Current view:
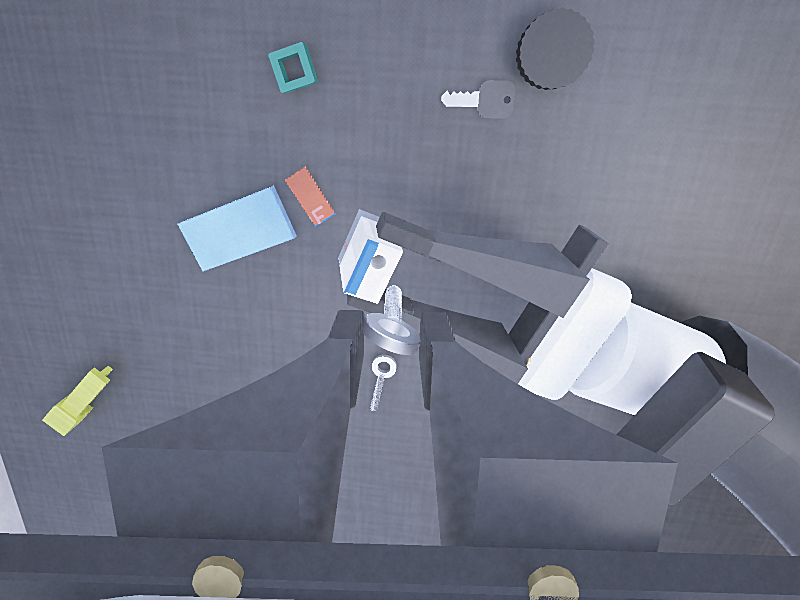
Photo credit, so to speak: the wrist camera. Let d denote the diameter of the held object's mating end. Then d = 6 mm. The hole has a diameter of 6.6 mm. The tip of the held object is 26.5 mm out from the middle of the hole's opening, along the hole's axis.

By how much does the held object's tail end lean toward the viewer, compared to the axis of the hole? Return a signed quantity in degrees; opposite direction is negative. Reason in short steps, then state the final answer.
If it were straight, the held object would be seen about 30° from end-on
It's seen about 17° from end-on
Its tail end leans 30 - 17 = 13° toward the viewer, so its tip points away from the viewer
Answer: 13
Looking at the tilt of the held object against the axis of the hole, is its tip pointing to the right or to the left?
Right
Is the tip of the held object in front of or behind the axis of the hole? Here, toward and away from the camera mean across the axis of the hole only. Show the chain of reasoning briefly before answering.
Tip at (393, 292), hole at (378, 262)
Gap along the axis ≈ 26.5 mm
Pushed straight in, it lands at (383, 262)
Its miss has a component of 1.6 px away from the viewer
Scale that way ≈ 2.13 px/mm
Offset = 1.6 / 2.13 = 0.8 mm
Answer: Behind
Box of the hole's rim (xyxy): [370, 255, 386, 269]
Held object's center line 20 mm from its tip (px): (392, 310)
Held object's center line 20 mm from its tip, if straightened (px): (403, 320)
